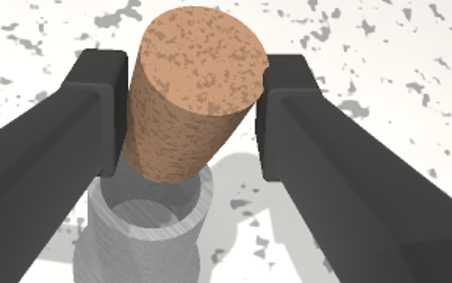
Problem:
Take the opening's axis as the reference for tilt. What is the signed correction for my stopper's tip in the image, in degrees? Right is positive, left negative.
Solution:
7°
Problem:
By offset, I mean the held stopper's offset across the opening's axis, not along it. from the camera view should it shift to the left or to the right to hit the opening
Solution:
to the left
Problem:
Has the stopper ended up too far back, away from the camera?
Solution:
Yes
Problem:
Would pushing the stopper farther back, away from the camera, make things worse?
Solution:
Yes
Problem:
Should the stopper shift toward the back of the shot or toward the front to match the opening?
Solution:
Toward the front
